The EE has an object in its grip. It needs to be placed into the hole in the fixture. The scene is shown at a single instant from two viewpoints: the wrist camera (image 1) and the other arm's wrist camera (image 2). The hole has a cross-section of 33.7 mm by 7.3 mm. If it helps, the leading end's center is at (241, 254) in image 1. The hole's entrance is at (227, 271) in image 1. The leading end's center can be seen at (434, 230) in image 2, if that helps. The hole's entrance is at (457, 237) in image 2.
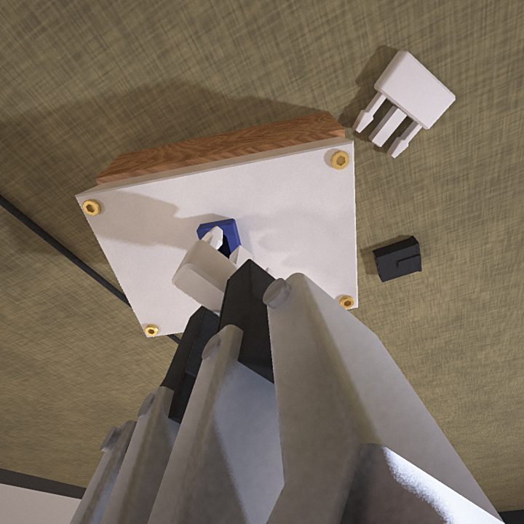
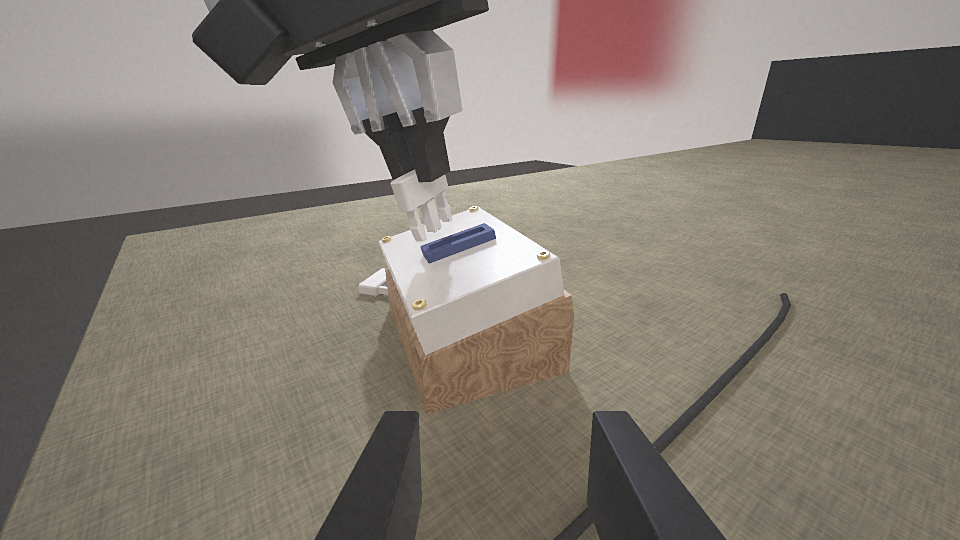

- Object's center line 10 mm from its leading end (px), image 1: (239, 267)
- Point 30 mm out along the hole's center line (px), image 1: (216, 318)
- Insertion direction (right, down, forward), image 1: [0.01, -0.47, 0.88]
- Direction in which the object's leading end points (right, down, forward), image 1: [0.01, -0.47, 0.88]
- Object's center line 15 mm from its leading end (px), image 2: (427, 205)
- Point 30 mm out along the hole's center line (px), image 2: (443, 187)
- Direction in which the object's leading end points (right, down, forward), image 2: [0.22, 0.86, 0.47]
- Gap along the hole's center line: 5.6 mm
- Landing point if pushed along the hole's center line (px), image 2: (437, 238)
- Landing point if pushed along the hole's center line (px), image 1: (242, 248)

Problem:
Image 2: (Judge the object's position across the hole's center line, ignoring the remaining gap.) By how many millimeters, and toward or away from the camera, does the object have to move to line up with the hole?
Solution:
6.7 mm toward the camera.

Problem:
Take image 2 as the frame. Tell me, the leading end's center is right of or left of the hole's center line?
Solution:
Left

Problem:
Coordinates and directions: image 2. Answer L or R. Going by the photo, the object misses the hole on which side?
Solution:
L

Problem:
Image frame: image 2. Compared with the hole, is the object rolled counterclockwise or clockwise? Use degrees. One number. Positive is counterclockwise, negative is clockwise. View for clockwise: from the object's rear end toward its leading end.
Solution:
37

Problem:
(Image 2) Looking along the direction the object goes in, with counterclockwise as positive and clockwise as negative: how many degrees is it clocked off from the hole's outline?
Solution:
37°
